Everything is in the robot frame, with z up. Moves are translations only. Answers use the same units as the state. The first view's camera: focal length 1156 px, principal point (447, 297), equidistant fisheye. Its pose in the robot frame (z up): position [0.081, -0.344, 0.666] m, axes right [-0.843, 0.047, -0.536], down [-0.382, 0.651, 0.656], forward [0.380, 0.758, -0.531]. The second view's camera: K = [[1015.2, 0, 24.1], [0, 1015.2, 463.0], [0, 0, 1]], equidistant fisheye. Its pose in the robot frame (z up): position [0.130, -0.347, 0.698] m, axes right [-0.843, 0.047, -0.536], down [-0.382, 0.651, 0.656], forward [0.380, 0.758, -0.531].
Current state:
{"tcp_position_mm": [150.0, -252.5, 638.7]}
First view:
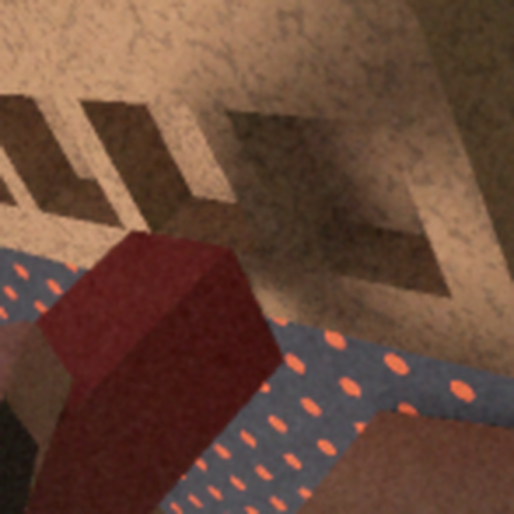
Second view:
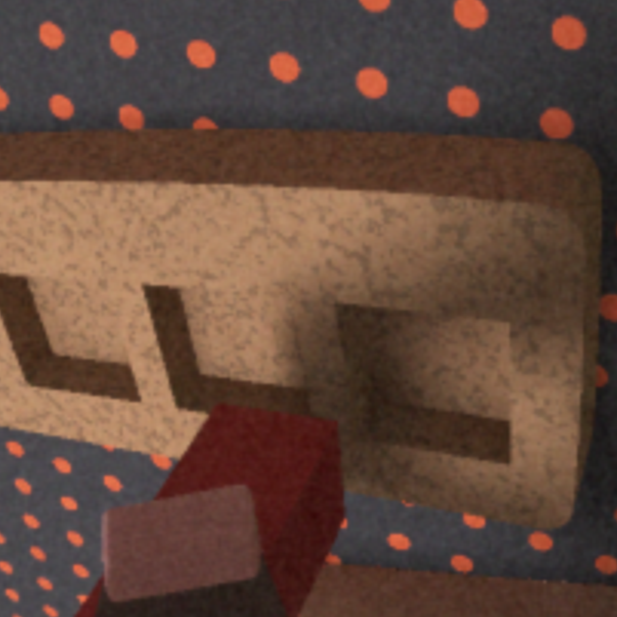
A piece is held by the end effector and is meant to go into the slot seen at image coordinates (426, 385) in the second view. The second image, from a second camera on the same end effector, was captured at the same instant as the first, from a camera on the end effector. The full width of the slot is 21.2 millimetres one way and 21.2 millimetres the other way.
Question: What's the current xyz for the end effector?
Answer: [150.0, -252.5, 638.7]

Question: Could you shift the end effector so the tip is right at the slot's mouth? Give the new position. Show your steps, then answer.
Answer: Now at [150.0, -252.5, 638.7]
Move by [-13.6, -13.3, -7.9]
x: 150.0 - 13.6 = 136.4
y: -252.5 - 13.3 = -265.8
z: 638.7 - 7.9 = 630.8
=> [136.4, -265.8, 630.8]
